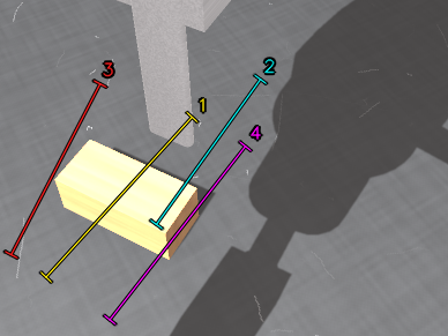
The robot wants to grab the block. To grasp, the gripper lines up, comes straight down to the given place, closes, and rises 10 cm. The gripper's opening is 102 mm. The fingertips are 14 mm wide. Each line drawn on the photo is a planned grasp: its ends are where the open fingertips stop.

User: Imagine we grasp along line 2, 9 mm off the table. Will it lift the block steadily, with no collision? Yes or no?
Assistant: No
